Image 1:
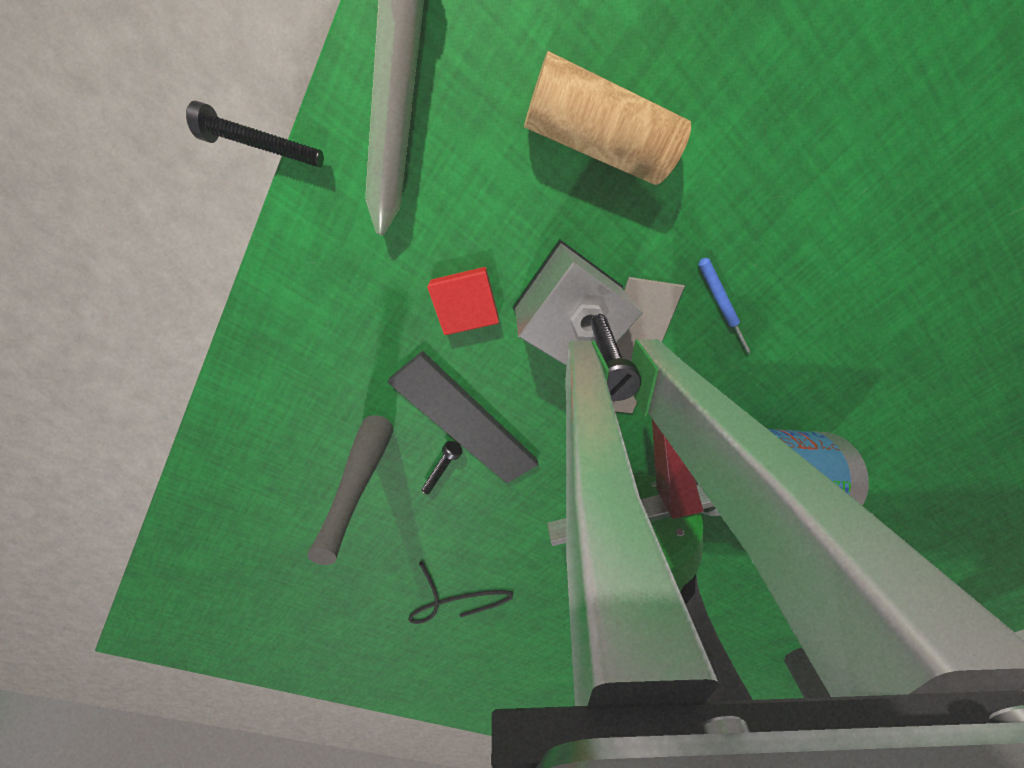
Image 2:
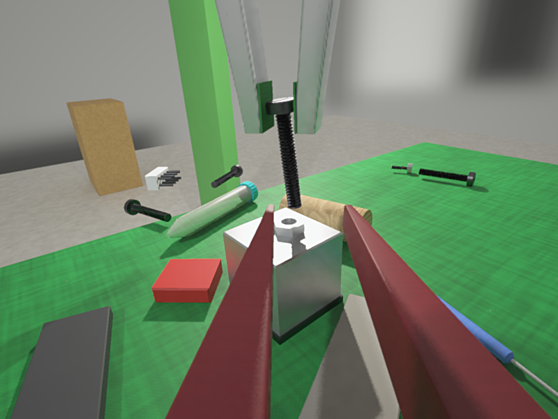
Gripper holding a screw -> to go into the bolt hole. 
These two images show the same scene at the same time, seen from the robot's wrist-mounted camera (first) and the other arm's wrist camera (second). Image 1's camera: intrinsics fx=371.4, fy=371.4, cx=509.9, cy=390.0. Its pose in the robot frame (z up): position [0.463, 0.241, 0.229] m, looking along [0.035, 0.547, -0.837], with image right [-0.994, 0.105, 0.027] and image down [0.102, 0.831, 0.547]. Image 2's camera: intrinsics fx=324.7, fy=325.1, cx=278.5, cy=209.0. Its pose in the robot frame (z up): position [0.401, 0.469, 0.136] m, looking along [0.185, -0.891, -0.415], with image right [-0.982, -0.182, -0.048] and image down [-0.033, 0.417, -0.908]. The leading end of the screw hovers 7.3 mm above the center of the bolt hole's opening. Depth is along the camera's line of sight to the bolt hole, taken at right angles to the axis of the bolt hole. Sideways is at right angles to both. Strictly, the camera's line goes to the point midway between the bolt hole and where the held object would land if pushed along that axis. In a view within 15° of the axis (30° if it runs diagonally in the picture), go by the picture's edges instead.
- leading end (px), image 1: (598, 321)
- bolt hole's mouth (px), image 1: (589, 323)
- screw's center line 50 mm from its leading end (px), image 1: (617, 378)
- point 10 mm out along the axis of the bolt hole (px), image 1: (593, 331)
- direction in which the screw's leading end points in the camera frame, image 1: [0.06, -0.57, 0.82]
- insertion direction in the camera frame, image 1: [-0.03, -0.55, 0.84]
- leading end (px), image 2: (294, 206)
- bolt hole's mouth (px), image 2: (288, 221)
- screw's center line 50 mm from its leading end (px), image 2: (282, 108)
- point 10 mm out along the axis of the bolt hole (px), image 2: (288, 204)
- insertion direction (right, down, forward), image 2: [0.05, 0.91, 0.42]
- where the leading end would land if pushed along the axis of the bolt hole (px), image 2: (295, 218)
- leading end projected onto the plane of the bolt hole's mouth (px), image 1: (595, 315)

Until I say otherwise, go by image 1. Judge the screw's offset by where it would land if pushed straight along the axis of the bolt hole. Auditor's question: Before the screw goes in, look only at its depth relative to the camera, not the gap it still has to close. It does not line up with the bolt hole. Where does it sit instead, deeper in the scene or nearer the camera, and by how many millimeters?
Nearer the camera, 2 mm

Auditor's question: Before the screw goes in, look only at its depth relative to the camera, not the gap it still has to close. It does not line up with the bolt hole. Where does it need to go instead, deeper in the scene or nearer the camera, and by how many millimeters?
Deeper in the scene, 2 mm
